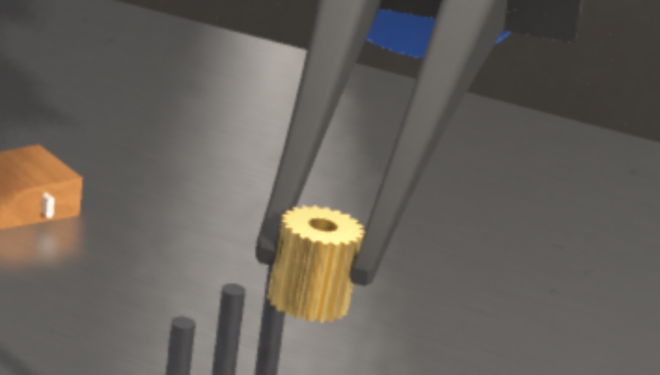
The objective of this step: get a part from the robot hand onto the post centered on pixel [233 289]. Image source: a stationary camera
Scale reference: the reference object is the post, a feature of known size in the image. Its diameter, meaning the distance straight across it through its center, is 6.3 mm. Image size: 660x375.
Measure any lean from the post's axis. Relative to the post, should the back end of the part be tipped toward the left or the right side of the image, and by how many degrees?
Toward the left side, 3 degrees

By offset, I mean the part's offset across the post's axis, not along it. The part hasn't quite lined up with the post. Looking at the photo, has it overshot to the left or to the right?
It has overshot to the right.

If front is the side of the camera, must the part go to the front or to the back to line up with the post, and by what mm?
To the back, 2.9 mm.
